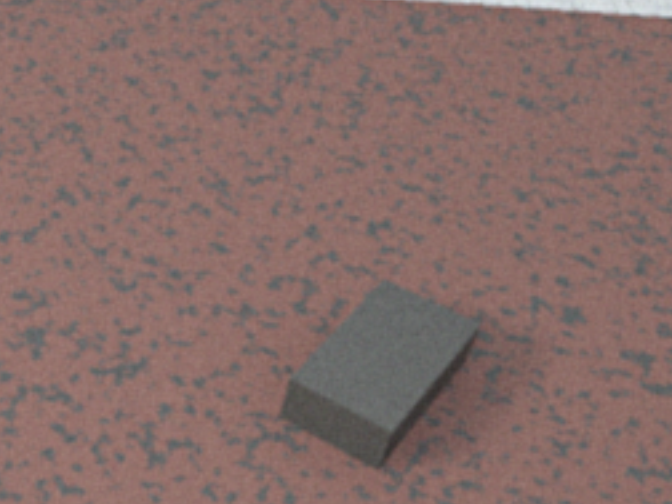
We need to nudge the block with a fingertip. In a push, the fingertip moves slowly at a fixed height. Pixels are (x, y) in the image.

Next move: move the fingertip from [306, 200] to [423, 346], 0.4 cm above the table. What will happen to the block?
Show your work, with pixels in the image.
In the image, it goes mostly down.
The center of mass is at [380, 370]. Projected to the push's height, it's at [378, 376].
The push's line passes right of the center of mass.
Pushing down, right of the center of mass, turns it clockwise.
Answer: It slides, and turns clockwise by about 35° (seen from above).
